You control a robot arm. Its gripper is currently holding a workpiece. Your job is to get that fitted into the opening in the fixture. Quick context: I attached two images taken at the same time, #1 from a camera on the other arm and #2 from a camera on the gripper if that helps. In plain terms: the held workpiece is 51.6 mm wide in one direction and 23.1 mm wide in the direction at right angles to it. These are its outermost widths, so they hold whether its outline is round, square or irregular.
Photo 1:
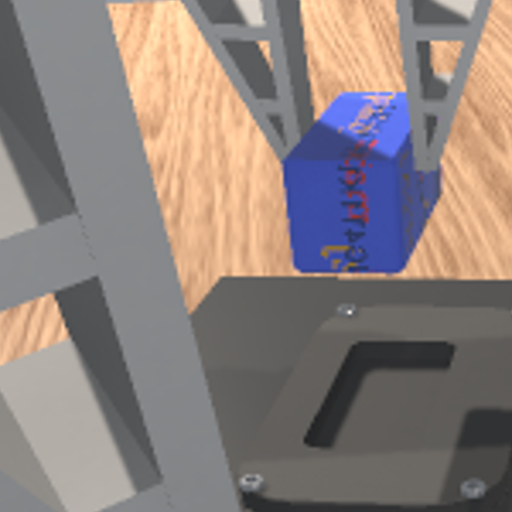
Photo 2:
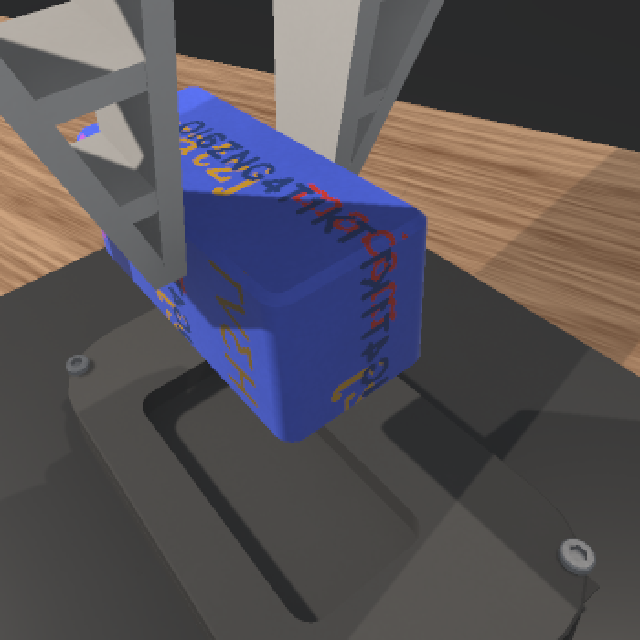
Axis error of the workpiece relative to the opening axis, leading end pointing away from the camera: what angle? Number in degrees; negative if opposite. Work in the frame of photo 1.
0
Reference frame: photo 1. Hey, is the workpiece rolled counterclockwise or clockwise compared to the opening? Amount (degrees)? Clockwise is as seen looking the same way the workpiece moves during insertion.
0°
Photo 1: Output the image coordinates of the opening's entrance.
(384, 390)
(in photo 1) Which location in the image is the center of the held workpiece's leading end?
(373, 230)
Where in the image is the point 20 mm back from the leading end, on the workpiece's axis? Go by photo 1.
(365, 141)
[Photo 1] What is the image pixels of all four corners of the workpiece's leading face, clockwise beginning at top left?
(350, 192), (439, 193), (400, 274), (296, 272)
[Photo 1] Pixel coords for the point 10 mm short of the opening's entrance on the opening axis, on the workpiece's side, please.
(381, 351)
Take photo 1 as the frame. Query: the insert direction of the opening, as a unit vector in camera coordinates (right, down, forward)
[0.01, 0.90, 0.44]
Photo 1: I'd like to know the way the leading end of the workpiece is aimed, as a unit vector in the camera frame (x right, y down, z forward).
[0.01, 0.90, 0.44]
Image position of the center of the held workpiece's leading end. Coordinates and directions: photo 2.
(243, 297)
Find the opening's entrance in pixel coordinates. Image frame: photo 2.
(265, 458)
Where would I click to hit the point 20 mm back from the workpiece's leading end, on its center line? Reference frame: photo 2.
(228, 188)
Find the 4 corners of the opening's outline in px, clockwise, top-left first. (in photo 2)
(135, 401), (239, 340), (430, 530), (305, 633)
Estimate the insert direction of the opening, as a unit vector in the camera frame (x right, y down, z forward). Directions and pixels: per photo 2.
[0.12, 0.82, 0.56]
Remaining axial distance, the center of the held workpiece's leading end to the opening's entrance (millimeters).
38.9 mm
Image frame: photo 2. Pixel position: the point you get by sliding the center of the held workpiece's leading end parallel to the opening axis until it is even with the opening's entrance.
(265, 454)
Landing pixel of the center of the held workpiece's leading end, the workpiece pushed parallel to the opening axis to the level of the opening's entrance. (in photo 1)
(386, 389)
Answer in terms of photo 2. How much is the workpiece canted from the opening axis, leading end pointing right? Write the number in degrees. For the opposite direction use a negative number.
0
